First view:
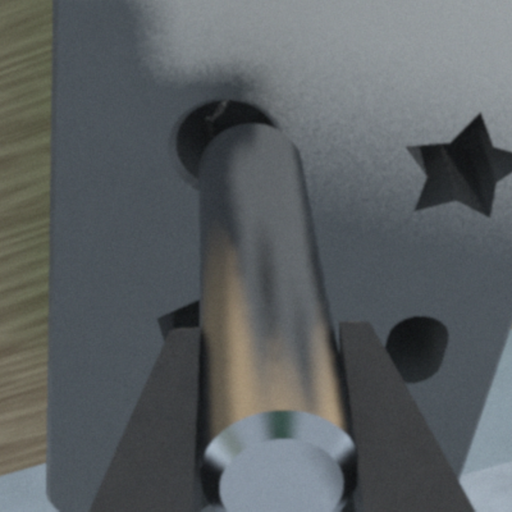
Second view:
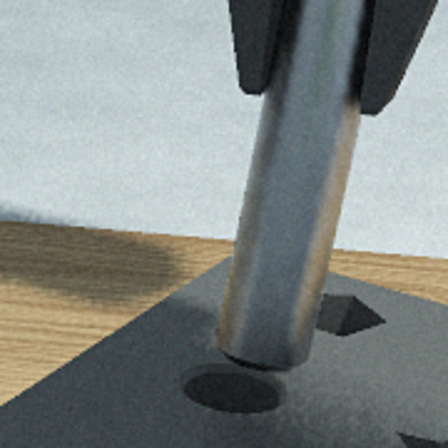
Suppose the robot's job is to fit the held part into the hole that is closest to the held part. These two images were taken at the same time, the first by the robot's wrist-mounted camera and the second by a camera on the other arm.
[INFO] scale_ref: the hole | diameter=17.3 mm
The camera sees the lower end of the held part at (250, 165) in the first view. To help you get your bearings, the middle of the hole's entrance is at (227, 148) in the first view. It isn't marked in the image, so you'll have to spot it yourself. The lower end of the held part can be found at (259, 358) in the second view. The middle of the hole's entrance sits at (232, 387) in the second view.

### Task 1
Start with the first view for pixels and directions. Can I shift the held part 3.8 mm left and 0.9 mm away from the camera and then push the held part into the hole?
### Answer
No. Swing the held part's back end 7° away from the camera, pivoting on its tip. Then make that move, and push it straight in.
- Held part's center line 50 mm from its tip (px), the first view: (268, 347)
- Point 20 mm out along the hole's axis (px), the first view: (226, 218)
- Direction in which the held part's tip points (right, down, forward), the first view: [-0.04, -0.47, 0.88]
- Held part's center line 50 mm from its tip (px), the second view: (316, 89)
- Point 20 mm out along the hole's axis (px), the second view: (246, 288)
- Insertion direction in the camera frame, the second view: [-0.01, 0.90, 0.44]
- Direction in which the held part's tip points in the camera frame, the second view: [-0.10, 0.93, 0.36]
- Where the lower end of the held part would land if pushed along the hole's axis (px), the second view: (254, 391)
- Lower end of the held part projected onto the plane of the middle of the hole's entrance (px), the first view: (249, 143)
